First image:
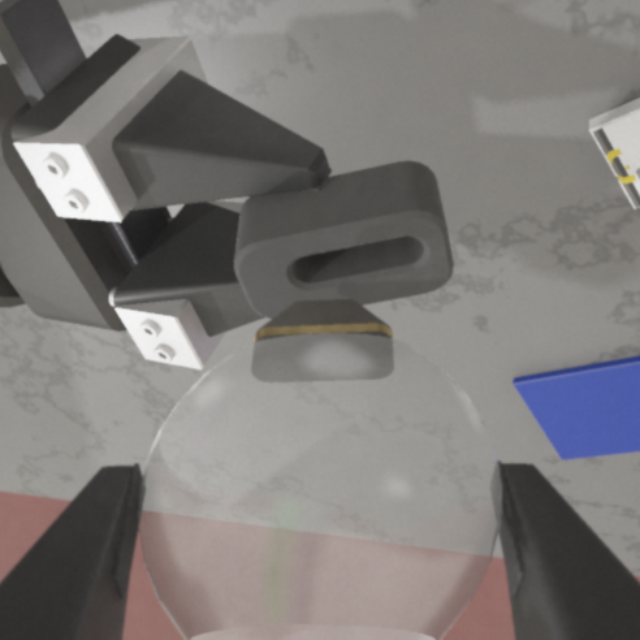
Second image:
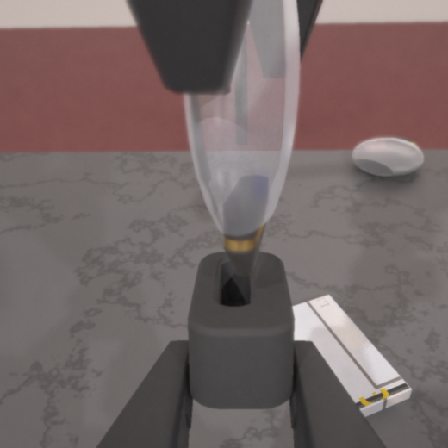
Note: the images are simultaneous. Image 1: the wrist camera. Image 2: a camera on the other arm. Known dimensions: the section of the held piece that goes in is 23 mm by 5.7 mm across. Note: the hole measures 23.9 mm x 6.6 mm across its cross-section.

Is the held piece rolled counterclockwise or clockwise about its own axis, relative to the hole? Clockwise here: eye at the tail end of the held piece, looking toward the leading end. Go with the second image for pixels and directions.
Clockwise
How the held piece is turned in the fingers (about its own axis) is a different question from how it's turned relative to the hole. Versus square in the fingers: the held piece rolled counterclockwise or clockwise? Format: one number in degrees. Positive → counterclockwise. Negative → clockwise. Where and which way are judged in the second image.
5
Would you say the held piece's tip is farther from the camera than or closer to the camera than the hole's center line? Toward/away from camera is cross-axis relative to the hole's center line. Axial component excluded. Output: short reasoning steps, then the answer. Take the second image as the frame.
The second image: leading end at (247, 263), hole at (235, 278)
The first image: leading end at (324, 306), hole at (357, 263)
Let g be the gap along the axis, d the offset away from the second image's camera, and s the offset to the right in the second image
s ≈ 2.6 mm
In the second image it looks 3.0 mm out along the axis: 0.91 g + 0.41 d - 0.01 s = 3.0
In the first image it looks -6.2 mm across the axis (right is positive): 0.99 d + 0.17 s = -6.2
Solving: g = 6.3 mm, d = -6.7 mm
Answer: Closer
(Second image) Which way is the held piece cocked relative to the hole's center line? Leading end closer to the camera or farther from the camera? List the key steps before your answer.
If it were straight, the held piece would be seen about 67° from end-on
It's seen about 65° from end-on
Its tail end leans 67 - 65 = 2° closer to the camera, so its leading end points farther from the camera
Answer: Farther
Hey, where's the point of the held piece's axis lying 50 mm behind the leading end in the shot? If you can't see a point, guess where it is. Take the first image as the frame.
(313, 582)
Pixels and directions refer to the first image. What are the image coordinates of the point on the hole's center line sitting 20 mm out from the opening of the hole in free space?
(362, 347)
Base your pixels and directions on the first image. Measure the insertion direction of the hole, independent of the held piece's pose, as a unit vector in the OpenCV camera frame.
[-0.01, -0.68, 0.74]
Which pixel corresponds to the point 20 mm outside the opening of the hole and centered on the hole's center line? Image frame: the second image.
(234, 186)
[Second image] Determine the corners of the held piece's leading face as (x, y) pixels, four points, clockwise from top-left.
(245, 250), (259, 251), (251, 276), (235, 275)
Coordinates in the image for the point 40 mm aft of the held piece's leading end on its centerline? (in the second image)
(247, 43)
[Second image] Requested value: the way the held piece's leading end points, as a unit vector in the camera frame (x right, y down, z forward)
[0.01, 0.93, 0.36]
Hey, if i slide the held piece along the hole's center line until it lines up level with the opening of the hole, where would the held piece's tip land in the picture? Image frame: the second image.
(247, 292)
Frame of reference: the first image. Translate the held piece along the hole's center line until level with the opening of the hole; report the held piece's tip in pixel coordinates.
(324, 281)
